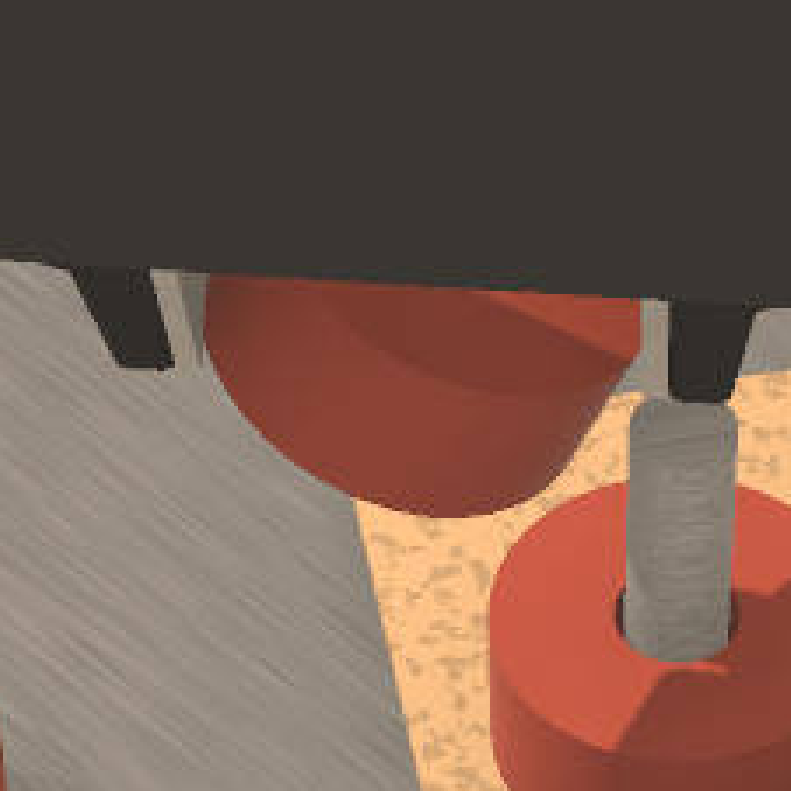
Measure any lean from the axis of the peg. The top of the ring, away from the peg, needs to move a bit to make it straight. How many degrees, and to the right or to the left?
22° to the left
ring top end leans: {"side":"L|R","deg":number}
{"side":"R","deg":22}
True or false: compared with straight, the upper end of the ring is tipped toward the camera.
True
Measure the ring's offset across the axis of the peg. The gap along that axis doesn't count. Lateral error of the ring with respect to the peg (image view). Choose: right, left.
Left
